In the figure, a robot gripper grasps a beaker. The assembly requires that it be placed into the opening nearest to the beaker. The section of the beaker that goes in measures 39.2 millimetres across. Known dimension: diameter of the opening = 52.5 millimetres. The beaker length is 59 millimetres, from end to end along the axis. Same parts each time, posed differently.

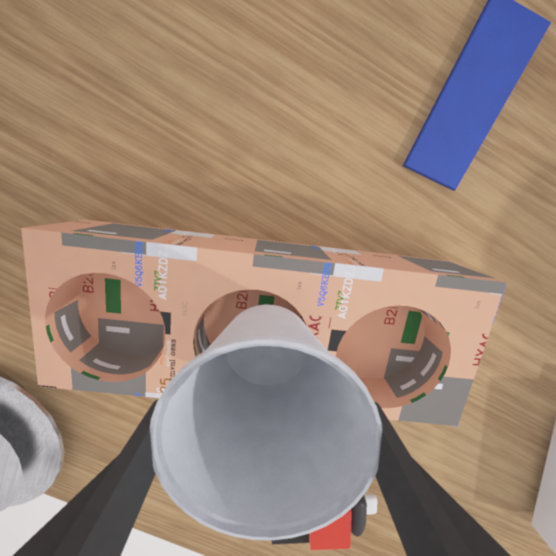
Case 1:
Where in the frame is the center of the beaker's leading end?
(267, 346)

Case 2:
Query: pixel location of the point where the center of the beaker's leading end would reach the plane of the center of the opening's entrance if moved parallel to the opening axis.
(267, 345)

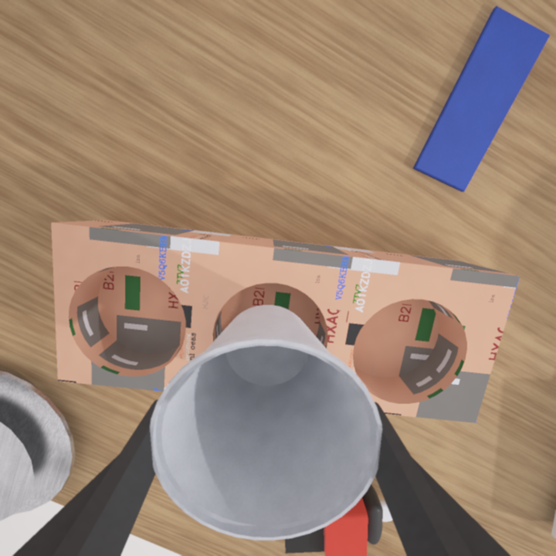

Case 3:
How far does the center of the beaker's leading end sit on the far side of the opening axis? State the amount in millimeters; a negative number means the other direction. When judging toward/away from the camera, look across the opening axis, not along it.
2.3

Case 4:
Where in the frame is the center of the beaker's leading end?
(267, 346)

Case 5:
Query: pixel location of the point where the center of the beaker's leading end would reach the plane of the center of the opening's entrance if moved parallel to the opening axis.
(267, 343)

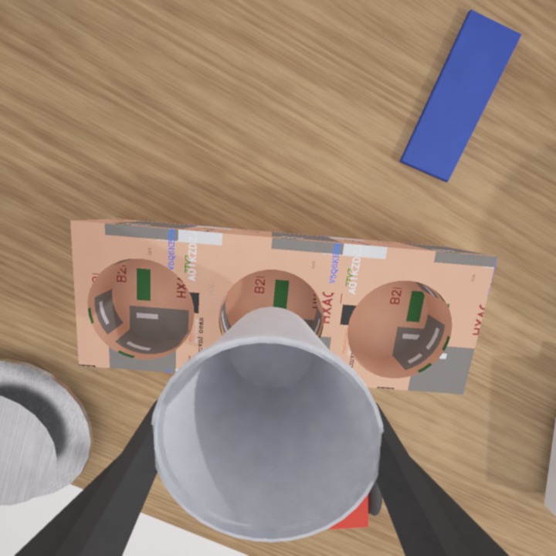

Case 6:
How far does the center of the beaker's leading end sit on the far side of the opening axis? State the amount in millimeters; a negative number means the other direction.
6.7

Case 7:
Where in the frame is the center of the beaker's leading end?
(271, 349)

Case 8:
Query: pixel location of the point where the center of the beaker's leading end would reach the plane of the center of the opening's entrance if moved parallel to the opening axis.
(271, 333)

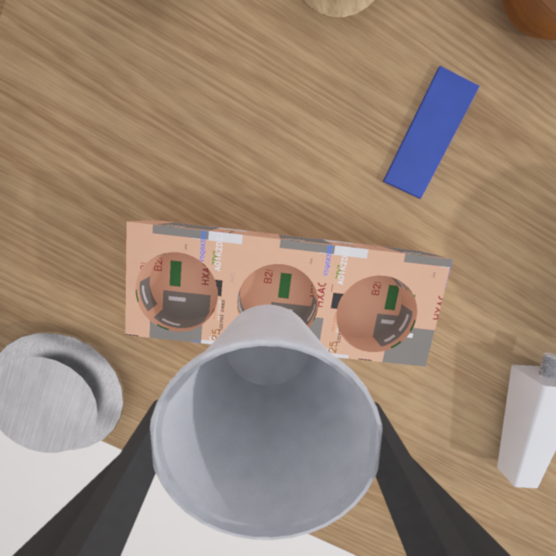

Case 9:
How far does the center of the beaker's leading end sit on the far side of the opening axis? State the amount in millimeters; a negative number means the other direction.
0.7

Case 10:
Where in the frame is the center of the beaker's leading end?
(267, 346)

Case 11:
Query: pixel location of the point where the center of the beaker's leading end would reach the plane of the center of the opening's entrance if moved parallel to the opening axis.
(268, 305)

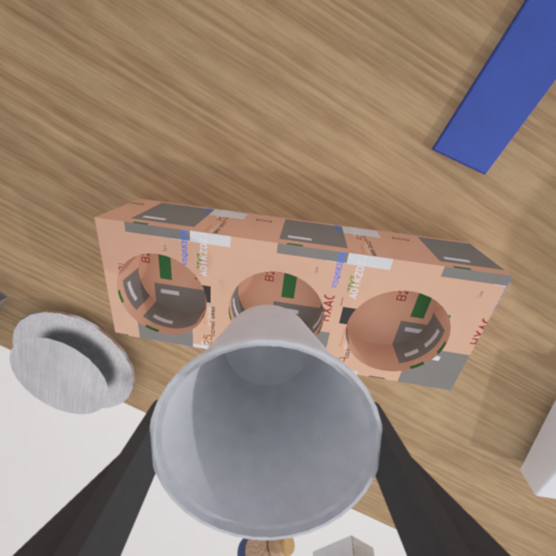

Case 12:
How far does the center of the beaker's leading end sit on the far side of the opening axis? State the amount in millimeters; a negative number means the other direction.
-4.1

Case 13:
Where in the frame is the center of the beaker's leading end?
(267, 346)

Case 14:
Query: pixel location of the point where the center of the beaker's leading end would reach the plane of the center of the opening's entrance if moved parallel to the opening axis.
(275, 308)

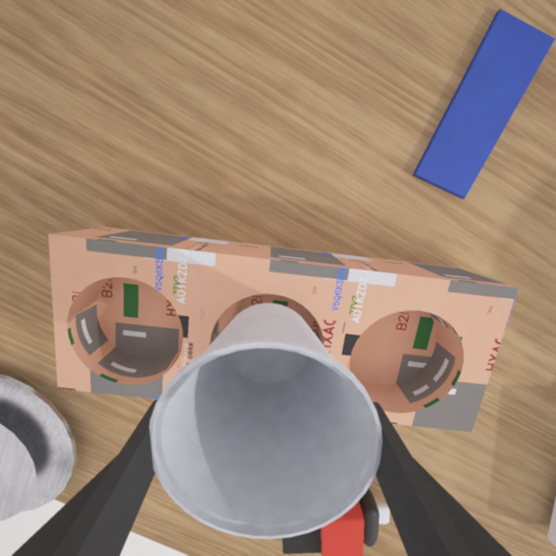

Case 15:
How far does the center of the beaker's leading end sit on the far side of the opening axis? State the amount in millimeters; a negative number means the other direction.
-3.5

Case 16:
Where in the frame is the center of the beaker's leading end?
(268, 345)

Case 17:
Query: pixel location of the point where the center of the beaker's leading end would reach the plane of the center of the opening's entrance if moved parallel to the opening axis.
(268, 341)

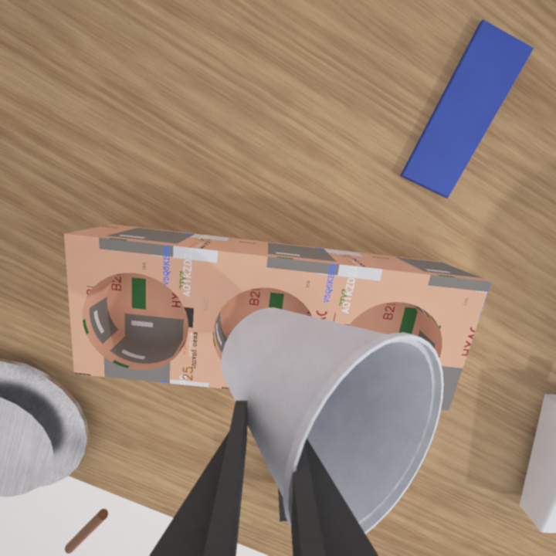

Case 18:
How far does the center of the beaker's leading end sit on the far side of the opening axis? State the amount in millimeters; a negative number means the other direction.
-5.0

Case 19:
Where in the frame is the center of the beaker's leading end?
(264, 352)

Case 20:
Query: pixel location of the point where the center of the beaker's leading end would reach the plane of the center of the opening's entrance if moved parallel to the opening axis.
(265, 328)

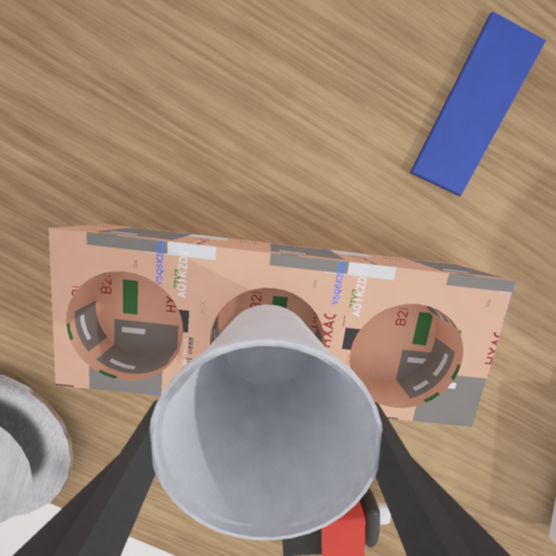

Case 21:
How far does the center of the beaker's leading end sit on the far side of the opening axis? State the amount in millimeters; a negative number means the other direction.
0.0

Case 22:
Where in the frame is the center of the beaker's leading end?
(267, 346)

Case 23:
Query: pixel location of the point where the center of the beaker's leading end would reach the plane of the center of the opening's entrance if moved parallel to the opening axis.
(267, 343)
